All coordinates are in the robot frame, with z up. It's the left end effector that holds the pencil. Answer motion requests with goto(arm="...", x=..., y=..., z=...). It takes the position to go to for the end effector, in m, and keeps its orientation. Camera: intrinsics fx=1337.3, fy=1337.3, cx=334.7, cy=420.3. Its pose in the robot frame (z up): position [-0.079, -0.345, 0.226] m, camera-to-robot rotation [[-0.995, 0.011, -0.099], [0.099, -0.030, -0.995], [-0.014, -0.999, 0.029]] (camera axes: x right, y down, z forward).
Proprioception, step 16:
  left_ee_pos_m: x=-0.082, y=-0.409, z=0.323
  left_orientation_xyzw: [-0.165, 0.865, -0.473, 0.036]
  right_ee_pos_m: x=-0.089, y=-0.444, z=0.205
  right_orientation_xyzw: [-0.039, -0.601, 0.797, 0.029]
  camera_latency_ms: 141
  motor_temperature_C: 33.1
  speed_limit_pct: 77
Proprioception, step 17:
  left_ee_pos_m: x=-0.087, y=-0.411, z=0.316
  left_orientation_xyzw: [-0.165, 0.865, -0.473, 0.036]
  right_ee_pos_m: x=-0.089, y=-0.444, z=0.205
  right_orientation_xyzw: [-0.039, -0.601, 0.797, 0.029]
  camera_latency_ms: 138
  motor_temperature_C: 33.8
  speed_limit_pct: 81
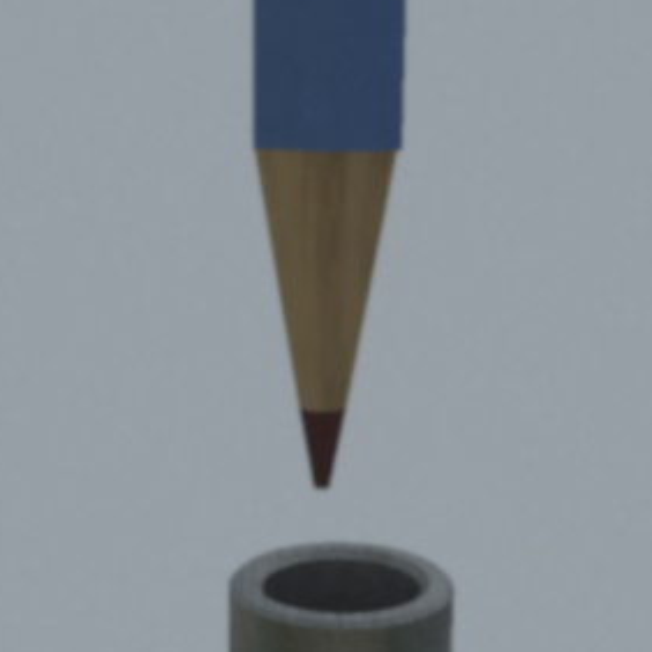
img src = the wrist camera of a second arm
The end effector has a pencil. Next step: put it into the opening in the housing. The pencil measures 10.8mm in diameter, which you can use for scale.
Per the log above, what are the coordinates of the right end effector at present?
x=-0.089, y=-0.444, z=0.205
